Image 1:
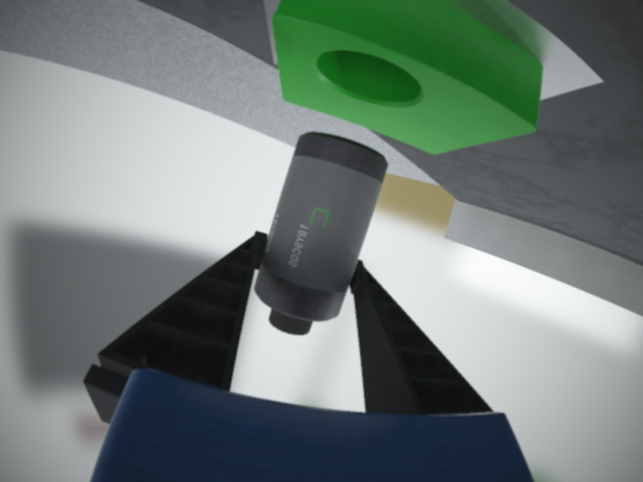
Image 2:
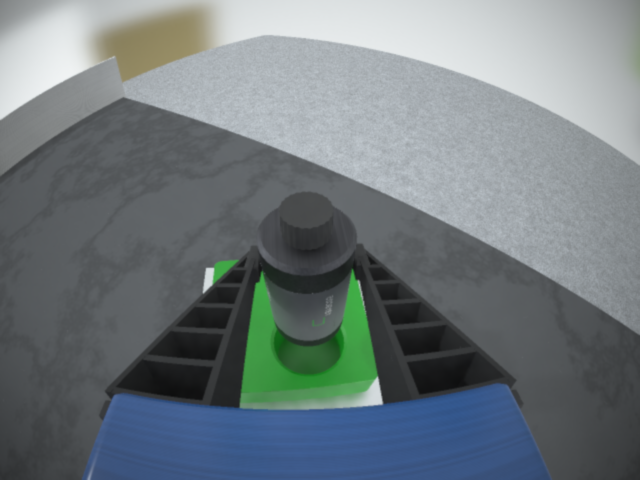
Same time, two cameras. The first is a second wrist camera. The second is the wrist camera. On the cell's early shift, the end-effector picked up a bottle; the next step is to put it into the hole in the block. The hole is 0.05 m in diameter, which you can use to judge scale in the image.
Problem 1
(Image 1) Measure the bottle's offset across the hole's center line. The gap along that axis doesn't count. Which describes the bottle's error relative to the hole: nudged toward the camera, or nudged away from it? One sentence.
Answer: It's nudged away from the camera.
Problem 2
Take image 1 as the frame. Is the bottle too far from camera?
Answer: Yes
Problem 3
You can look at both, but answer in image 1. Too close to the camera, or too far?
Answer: Too far.
